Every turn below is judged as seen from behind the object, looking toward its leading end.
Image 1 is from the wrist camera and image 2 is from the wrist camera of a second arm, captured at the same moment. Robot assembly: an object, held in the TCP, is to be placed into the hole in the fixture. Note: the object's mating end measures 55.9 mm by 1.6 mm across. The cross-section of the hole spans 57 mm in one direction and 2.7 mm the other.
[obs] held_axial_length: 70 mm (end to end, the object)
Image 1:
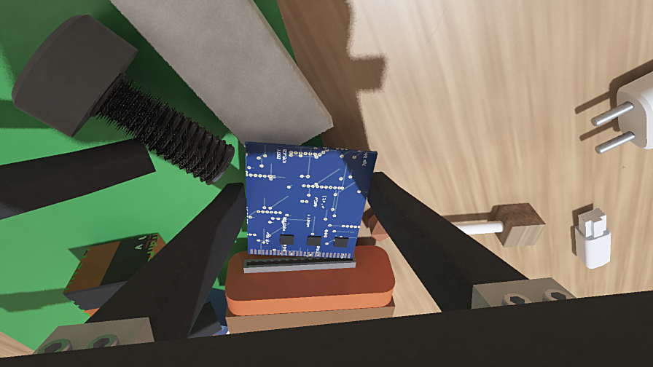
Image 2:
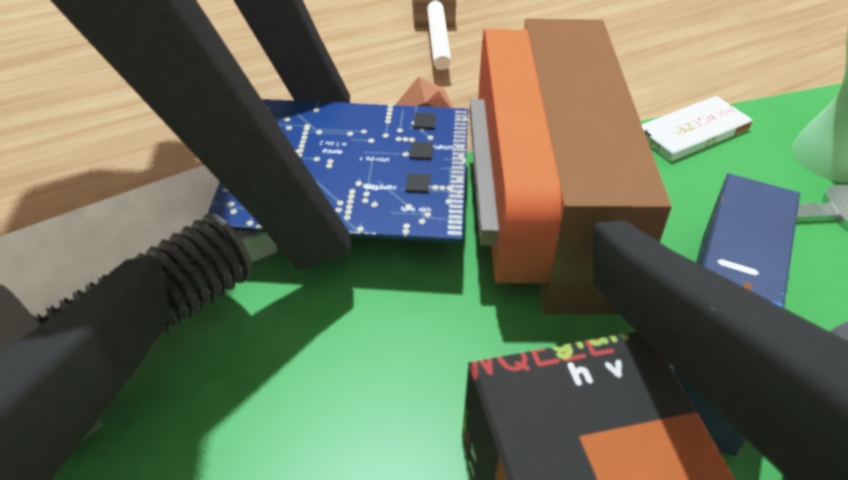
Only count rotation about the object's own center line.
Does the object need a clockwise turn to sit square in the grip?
No
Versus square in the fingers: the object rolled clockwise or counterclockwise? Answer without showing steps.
Clockwise
